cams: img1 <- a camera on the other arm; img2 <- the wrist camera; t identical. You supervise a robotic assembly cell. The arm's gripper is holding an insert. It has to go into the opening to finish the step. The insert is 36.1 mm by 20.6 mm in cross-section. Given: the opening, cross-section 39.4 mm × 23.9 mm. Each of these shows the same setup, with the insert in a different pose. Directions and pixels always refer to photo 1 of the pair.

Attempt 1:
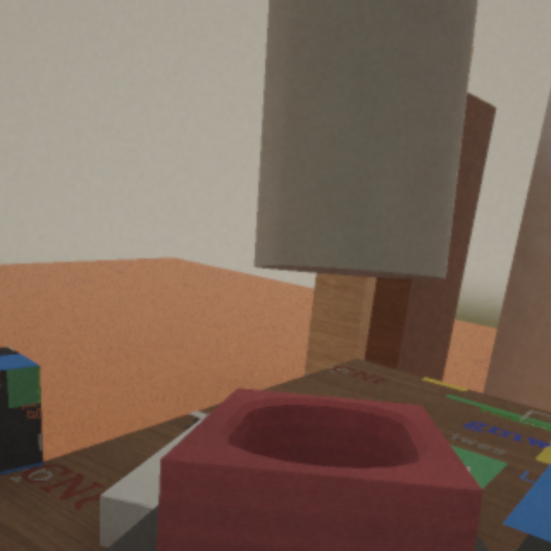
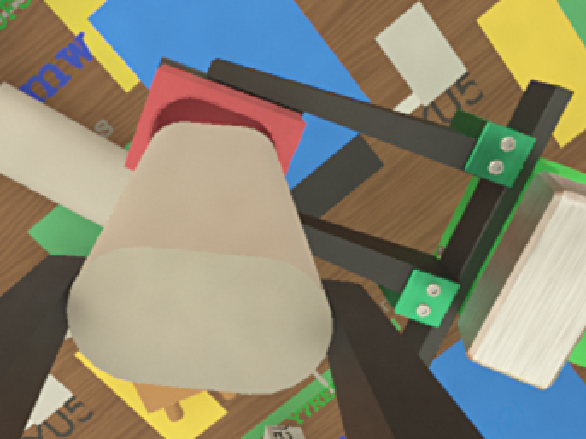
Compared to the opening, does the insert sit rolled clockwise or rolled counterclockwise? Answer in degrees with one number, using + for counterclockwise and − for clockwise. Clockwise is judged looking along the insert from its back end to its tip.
15

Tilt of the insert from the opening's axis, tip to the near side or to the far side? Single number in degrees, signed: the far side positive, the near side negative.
0

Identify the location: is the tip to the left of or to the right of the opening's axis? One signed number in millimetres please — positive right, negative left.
0.0

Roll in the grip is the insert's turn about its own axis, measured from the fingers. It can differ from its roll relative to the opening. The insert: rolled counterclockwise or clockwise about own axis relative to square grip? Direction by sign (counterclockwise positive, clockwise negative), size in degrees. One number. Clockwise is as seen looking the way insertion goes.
0
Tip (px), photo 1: (340, 272)
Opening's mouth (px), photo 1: (326, 425)
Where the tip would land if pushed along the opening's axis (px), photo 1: (326, 425)
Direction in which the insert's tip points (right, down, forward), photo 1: [-0.08, 0.98, 0.20]

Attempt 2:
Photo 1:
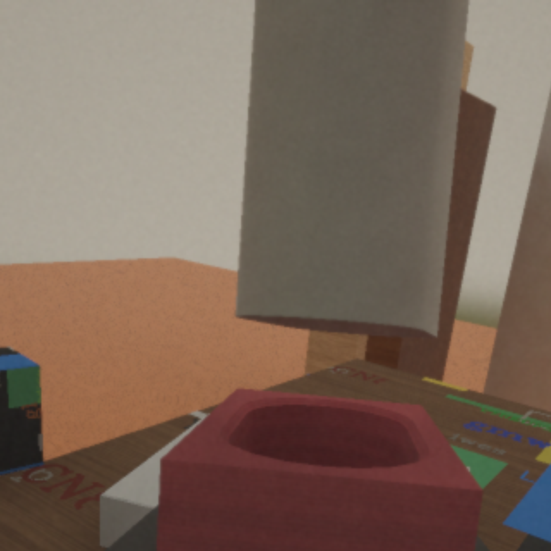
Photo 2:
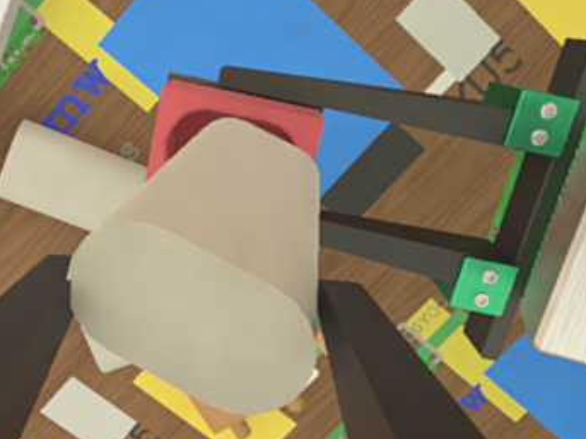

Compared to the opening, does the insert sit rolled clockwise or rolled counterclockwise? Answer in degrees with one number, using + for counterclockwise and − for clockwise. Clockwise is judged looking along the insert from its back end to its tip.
-14

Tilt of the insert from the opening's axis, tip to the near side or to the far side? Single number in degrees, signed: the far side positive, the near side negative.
-6

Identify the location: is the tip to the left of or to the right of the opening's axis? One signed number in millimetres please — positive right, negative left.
1.3

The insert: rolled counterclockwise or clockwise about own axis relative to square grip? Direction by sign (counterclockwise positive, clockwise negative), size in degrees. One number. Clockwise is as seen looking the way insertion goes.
-21
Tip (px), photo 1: (345, 328)
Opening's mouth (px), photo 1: (326, 425)
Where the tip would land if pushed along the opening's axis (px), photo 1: (335, 437)
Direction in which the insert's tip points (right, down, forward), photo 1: [-0.08, 0.99, 0.10]
